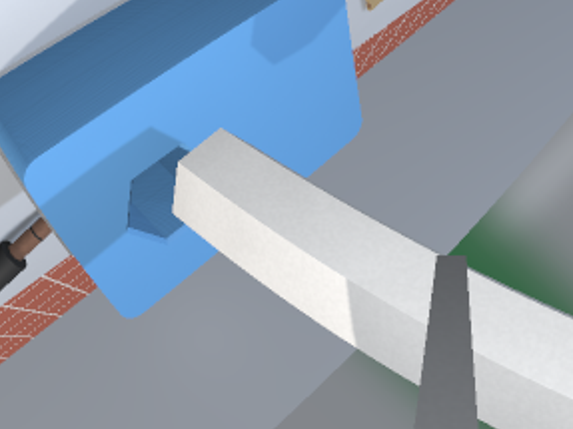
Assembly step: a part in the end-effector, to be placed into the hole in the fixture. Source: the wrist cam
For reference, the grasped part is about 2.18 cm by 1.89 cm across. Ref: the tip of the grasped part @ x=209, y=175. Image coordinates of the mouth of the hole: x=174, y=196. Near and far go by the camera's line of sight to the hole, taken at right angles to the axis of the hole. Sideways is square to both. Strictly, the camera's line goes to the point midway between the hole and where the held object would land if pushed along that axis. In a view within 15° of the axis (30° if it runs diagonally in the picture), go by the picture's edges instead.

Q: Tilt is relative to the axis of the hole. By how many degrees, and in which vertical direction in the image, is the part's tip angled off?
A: 4° down
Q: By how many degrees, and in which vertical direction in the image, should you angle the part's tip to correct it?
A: 4° up
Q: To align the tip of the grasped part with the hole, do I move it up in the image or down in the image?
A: down
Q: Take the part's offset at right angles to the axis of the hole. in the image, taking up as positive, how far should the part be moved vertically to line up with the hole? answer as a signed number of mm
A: -8 mm
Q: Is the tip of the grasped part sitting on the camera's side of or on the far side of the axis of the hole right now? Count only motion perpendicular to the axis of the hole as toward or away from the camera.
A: camera's side
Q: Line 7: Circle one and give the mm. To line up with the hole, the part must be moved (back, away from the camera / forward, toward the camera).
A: Back, away from the camera, 10 mm
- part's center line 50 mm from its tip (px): x=423, y=311
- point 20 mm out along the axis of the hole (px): x=231, y=250
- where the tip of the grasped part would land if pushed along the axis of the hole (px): x=177, y=146
